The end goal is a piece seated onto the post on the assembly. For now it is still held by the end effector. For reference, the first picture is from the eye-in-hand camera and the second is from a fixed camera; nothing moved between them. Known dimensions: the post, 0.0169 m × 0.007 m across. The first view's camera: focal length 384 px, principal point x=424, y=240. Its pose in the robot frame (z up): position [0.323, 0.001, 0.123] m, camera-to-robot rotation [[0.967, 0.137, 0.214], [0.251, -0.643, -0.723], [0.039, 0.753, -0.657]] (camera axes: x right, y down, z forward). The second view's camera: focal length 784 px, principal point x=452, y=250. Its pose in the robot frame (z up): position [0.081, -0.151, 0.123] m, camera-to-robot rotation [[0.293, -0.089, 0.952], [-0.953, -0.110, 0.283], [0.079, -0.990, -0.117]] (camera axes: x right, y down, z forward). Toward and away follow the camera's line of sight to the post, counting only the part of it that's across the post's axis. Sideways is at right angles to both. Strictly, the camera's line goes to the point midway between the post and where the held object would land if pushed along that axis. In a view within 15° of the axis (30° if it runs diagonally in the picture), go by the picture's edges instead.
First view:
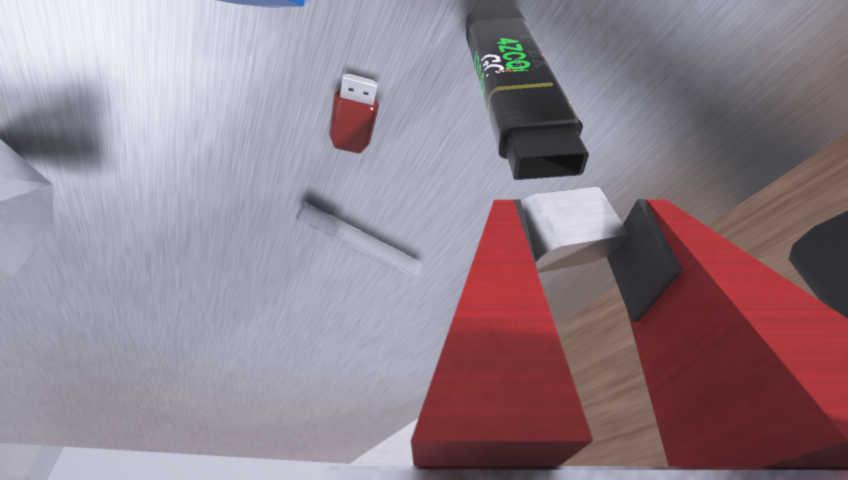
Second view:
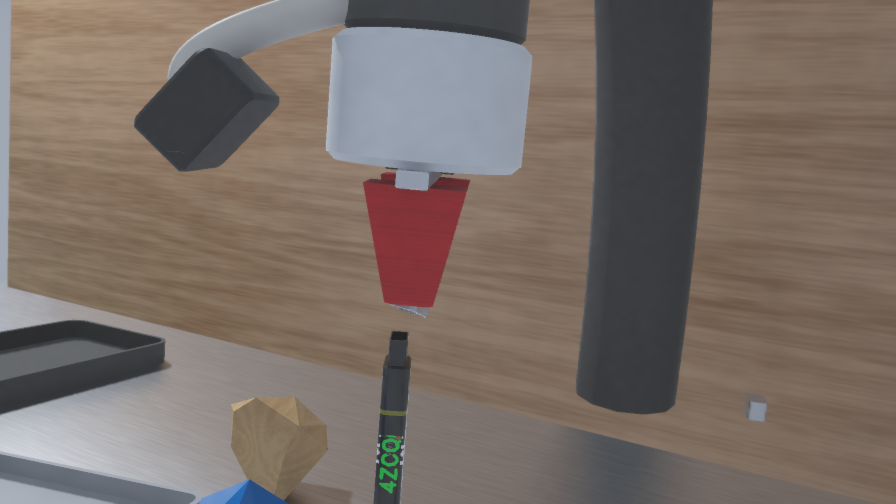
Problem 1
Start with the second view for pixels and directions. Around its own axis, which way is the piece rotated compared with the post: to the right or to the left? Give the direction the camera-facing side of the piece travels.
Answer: Left
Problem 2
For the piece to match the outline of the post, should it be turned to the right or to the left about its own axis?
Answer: Right
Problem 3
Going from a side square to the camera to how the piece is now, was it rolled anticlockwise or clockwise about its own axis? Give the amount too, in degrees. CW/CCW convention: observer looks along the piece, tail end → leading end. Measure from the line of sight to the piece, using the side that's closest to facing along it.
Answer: Clockwise, 16°
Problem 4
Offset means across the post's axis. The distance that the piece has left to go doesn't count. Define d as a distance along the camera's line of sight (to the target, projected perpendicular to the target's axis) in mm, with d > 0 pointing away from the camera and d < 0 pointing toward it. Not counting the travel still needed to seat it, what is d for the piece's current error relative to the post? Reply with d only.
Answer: -2
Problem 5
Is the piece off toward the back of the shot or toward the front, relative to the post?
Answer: Toward the front
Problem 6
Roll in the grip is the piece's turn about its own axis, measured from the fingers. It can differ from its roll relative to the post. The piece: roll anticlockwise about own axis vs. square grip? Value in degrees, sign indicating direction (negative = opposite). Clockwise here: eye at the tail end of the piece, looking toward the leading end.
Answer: -14
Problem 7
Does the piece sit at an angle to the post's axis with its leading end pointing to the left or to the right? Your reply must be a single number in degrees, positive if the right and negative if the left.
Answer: -14
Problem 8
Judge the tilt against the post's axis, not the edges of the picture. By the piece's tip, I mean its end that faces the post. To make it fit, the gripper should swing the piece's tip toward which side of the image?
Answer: Right
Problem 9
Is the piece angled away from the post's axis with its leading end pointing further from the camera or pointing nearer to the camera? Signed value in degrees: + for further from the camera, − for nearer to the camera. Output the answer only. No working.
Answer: -14
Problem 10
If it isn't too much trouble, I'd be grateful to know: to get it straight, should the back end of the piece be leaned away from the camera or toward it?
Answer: Toward
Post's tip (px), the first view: x=550, y=166
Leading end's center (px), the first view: x=552, y=206
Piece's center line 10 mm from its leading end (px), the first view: x=573, y=244
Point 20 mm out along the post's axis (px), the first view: x=575, y=228
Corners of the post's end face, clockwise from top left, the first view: x=516, y=157, x=590, y=151, x=582, y=175, x=512, y=180
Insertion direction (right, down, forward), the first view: [-0.04, -0.75, 0.66]
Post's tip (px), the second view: x=399, y=335
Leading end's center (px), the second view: x=407, y=311
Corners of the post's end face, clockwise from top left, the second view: x=391, y=330, x=408, y=331, x=407, y=341, x=389, y=340
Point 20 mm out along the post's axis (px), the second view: x=403, y=286
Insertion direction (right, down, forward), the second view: [-0.08, 0.99, 0.12]
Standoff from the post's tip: 11 mm
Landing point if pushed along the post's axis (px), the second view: x=405, y=337
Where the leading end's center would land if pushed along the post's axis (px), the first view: x=540, y=175
